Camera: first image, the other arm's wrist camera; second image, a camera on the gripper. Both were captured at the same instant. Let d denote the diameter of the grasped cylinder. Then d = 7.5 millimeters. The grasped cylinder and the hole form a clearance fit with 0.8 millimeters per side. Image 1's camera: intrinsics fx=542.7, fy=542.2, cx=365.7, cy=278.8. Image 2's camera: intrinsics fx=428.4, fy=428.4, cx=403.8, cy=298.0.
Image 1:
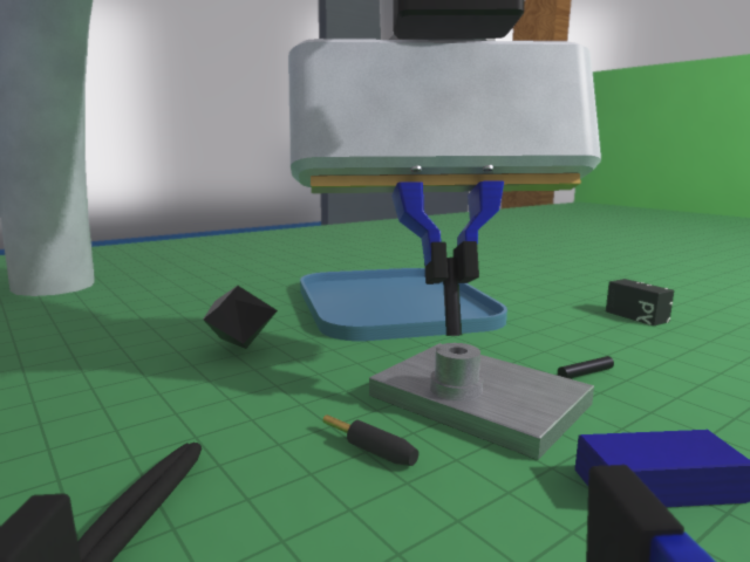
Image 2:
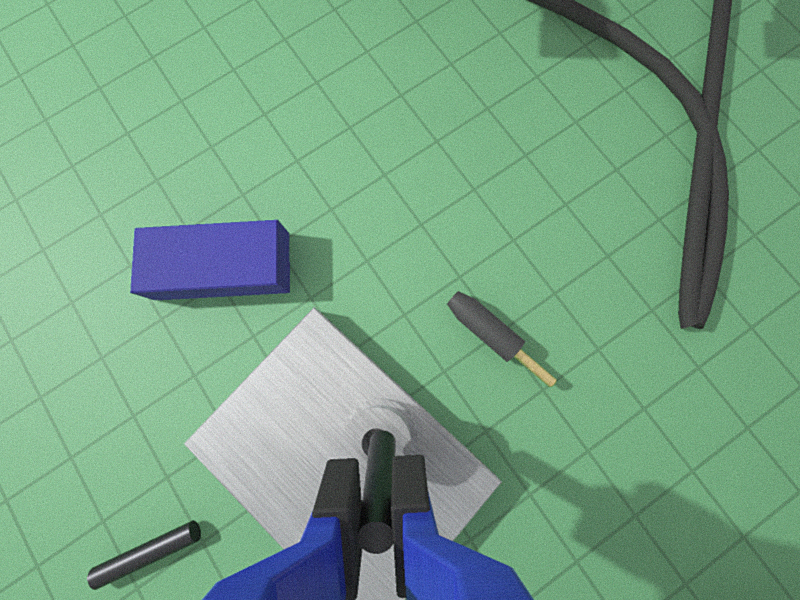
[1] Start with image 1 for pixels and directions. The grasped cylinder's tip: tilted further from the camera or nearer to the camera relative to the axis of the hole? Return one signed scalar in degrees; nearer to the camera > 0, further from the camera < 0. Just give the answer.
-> 21
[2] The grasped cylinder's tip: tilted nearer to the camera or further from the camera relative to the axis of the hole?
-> Nearer
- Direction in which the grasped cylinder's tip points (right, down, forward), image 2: [-0.01, -0.19, 0.98]
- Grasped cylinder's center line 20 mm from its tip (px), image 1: (451, 293)
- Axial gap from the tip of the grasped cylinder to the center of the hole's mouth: 8.1 mm
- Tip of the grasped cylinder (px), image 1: (454, 335)
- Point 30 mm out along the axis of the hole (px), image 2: (365, 462)
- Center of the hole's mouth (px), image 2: (376, 443)
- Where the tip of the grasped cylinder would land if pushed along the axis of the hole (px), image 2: (384, 438)
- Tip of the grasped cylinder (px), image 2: (382, 442)
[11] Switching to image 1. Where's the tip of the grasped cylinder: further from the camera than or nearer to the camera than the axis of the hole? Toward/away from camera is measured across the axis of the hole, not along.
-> Nearer
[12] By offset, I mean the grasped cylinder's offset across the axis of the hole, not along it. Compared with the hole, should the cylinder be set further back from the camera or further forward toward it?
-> Further back
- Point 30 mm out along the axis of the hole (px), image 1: (461, 290)
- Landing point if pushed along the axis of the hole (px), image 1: (453, 351)
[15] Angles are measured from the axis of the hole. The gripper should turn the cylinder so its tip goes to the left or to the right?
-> So the tip goes to the left.
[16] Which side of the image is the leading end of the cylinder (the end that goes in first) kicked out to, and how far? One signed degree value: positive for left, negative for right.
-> -6°
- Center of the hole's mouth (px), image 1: (458, 350)
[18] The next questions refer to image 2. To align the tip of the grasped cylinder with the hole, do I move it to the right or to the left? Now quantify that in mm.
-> 2.6 mm left
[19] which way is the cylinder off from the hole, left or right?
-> right
